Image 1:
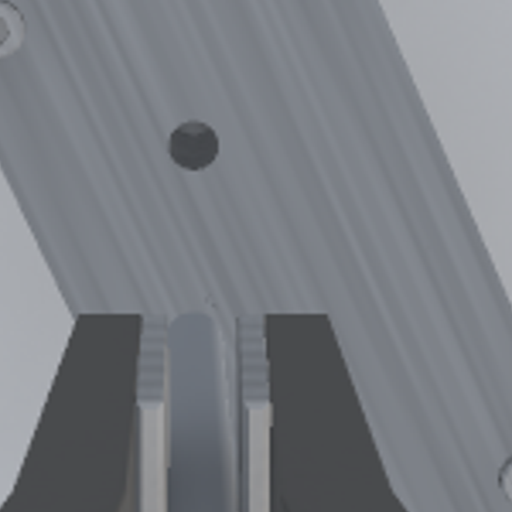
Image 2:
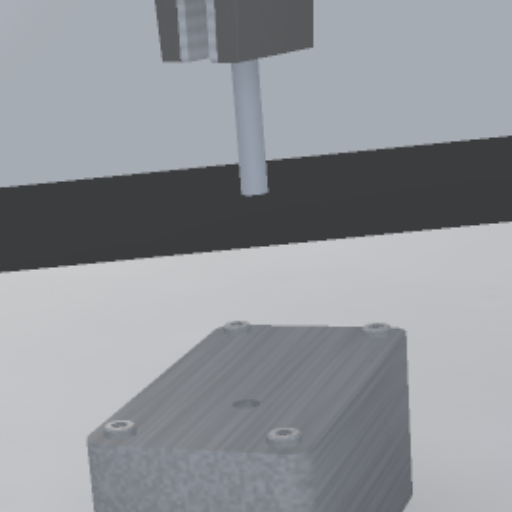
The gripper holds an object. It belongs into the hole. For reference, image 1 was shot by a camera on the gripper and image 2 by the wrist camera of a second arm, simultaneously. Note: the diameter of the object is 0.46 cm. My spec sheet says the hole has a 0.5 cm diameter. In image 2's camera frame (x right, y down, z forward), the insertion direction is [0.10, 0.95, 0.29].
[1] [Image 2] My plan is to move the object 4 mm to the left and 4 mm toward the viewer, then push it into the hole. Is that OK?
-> Yes. It's already straight, so go ahead.
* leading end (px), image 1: (193, 339)
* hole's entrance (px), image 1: (193, 145)
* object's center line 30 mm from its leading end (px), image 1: (202, 501)
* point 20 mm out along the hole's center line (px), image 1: (194, 206)
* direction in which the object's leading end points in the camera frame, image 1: [-0.02, -0.19, 0.98]
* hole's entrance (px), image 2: (246, 403)
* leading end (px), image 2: (254, 192)
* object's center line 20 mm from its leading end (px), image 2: (245, 76)
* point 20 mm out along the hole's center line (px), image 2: (238, 295)
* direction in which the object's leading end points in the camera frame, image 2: [0.11, 0.96, 0.27]
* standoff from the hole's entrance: 37 mm
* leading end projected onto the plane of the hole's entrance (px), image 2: (268, 395)
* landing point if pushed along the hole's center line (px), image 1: (192, 203)
